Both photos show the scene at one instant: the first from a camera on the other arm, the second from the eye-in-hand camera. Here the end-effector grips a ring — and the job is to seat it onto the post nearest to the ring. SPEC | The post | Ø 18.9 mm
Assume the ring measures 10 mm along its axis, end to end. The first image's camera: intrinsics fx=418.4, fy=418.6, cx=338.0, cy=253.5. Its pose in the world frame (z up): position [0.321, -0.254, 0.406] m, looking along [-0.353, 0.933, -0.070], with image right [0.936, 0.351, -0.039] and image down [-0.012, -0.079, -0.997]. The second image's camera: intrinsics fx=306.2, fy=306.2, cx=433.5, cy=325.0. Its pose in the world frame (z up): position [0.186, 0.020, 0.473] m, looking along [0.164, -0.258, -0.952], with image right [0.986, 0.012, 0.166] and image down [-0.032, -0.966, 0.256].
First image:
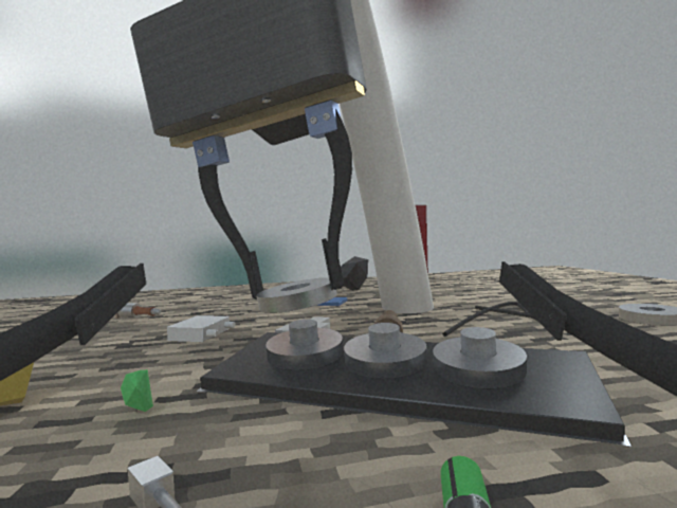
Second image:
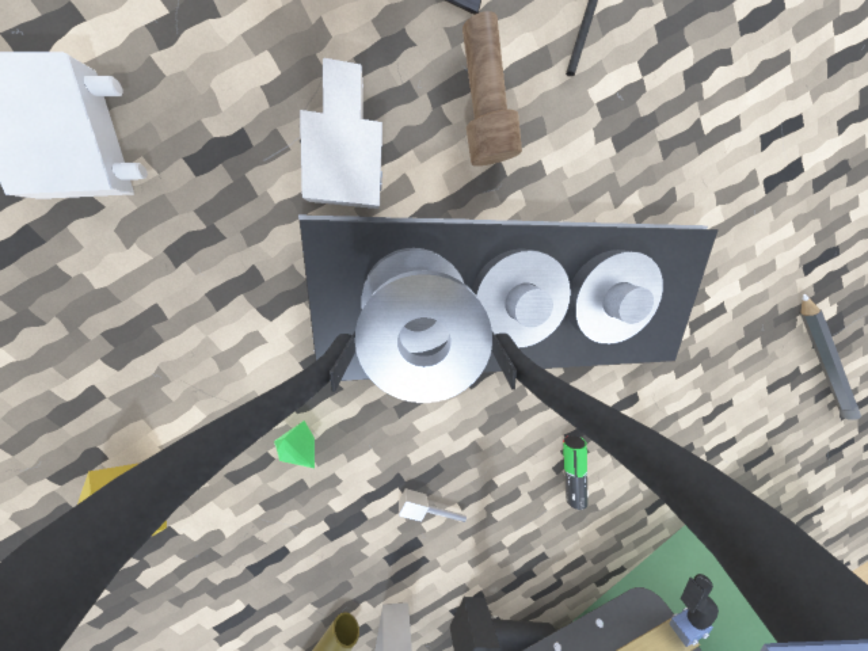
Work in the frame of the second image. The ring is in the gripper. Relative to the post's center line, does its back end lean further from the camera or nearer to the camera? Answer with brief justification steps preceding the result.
Leading end at (424, 333)
10 mm back along its center line: (424, 343)
If it were straight, that would be at (427, 343)
The difference has a component of 1.5 px nearer to the camera
At about 2.48 px/mm, that's 1.5 / 2.48 = 0.6 mm
Its back end leans asin(0.6 / 10) = 3° that way, so its leading end points further from the camera
So: nearer
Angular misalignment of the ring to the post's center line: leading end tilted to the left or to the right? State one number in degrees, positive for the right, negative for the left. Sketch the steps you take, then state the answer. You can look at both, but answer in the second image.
Leading end at (424, 333)
10 mm back along its center line: (424, 343)
If it were straight, that would be at (427, 343)
The difference has a component of 3.3 px to the left
At about 2.74 px/mm, that's 3.3 / 2.74 = 1.2 mm
Its back end leans asin(1.2 / 10) = 7° that way, so its leading end points to the right
So: 7
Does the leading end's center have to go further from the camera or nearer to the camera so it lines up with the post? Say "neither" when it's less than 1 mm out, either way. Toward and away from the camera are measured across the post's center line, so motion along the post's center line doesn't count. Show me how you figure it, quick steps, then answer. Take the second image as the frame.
The second image: leading end at (424, 333), post at (418, 311)
The first image: leading end at (298, 301), post at (302, 323)
Let g be the gap along the axis, d the offset away from the second image's camera, and s the offset to the right in the second image
s ≈ -1.1 mm
In the second image it looks 8.9 mm out along the axis: 0.32 g + 0.95 d + 0.01 s = 8.9
In the first image it looks 14.1 mm out along the axis: 0.95 g - 0.3 d - 0.03 s = 14.1
Solving: g = 16.1 mm, d = 4.0 mm
So: nearer
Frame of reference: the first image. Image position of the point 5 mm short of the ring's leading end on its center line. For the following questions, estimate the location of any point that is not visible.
(297, 294)
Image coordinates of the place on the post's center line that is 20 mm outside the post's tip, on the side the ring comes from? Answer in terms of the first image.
(300, 294)
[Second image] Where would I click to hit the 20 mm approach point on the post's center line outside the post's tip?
(424, 327)
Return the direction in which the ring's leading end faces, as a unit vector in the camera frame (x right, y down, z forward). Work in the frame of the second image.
[-0.03, -0.33, 0.94]
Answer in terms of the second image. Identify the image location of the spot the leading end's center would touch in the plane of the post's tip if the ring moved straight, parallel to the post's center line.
(419, 320)
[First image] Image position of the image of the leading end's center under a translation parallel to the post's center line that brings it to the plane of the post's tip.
(300, 325)
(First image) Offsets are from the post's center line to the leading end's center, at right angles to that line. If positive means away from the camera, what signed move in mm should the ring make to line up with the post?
+3.9 mm
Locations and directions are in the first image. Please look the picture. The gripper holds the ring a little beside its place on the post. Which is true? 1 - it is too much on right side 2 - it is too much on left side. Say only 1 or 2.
2
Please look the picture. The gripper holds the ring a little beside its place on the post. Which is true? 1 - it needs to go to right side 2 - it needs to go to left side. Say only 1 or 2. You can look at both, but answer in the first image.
1
